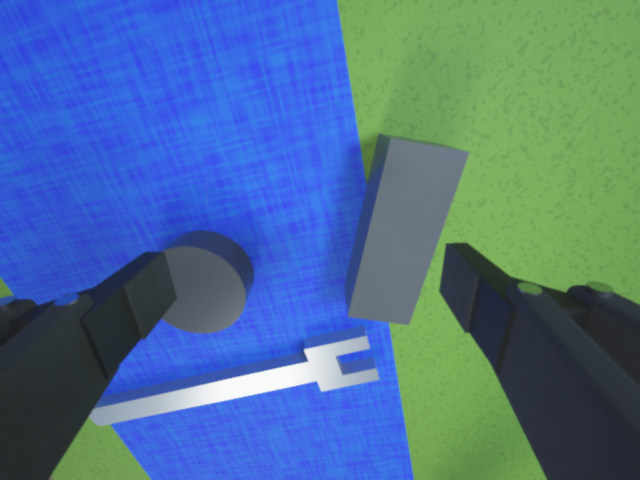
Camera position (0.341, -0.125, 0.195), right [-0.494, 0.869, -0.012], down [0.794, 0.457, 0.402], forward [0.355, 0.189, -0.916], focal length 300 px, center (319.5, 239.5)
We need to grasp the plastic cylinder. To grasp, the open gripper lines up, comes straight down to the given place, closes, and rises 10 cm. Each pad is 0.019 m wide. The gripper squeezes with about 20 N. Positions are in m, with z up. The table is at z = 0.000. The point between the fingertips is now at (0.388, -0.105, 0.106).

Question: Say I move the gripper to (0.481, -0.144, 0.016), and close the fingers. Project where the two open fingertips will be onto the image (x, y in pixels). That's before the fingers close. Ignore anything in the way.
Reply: (135, 285) and (265, 282)

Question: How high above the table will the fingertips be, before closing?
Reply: 0.016 m

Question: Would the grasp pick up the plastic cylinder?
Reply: Yes.

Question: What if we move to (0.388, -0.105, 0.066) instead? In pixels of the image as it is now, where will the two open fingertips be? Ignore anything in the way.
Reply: (213, 231) and (411, 225)

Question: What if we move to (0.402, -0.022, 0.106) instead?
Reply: (356, 388) and (584, 384)

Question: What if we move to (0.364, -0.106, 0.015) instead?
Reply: (254, 165) and (410, 159)
